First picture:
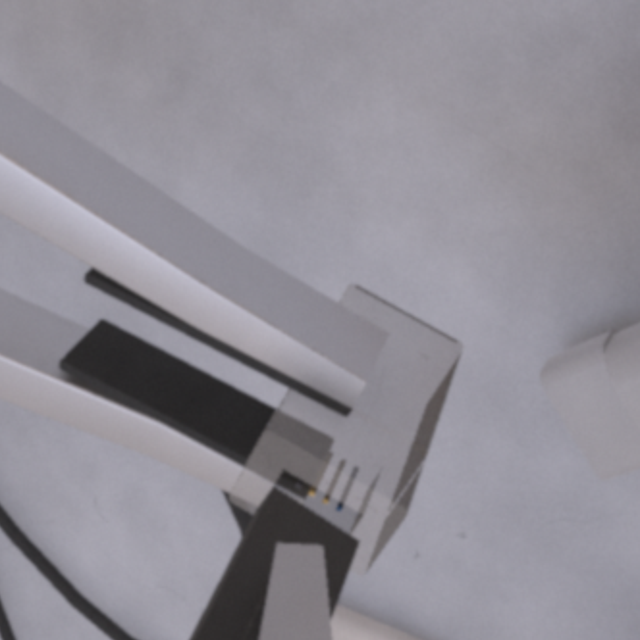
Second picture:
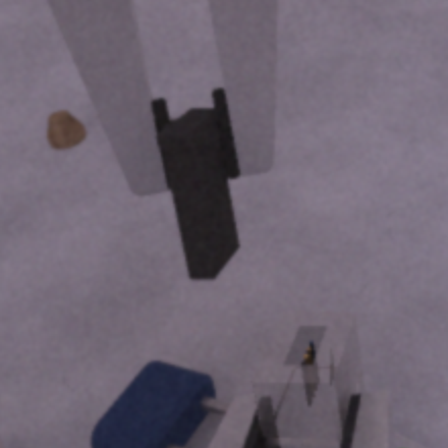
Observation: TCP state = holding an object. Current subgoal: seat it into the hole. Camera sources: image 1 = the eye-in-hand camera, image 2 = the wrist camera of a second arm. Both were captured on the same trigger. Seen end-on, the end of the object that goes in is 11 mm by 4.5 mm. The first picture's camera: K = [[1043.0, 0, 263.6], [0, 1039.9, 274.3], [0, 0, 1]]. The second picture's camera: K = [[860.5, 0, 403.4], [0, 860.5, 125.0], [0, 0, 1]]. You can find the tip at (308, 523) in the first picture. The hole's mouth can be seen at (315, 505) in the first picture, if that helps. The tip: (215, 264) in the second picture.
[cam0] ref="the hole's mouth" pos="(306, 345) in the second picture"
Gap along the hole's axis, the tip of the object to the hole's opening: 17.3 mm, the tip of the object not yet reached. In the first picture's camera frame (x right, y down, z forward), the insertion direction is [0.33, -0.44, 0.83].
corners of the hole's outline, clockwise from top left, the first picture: (283, 468), (363, 515), (346, 540), (268, 495)
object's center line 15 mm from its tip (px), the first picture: (263, 624)
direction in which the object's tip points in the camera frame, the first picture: [0.32, -0.45, 0.83]
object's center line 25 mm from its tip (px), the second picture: (189, 127)
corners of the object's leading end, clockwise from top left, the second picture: (216, 247), (240, 248), (214, 281), (189, 280)
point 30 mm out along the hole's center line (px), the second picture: (280, 191)
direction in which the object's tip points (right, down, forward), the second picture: [0.09, 0.93, 0.35]
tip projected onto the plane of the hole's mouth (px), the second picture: (233, 348)
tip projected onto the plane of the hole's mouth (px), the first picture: (349, 433)

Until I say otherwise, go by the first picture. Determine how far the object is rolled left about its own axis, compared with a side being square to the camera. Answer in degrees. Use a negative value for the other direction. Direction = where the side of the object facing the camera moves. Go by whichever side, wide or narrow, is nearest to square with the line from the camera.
-10

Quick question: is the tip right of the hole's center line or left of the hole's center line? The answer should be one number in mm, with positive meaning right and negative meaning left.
0

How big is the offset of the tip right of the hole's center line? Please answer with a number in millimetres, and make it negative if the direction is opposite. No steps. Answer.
0

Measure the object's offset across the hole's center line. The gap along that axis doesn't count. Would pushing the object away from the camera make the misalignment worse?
No

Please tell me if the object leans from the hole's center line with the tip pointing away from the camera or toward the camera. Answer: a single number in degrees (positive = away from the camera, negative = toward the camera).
0

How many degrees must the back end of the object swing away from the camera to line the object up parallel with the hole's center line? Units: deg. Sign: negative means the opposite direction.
0

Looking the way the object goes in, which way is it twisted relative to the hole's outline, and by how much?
Clockwise, 4°

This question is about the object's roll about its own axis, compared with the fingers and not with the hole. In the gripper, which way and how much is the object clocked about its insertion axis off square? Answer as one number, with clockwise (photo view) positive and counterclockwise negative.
26°

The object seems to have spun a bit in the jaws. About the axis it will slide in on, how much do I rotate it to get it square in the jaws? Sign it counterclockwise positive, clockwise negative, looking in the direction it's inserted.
26°
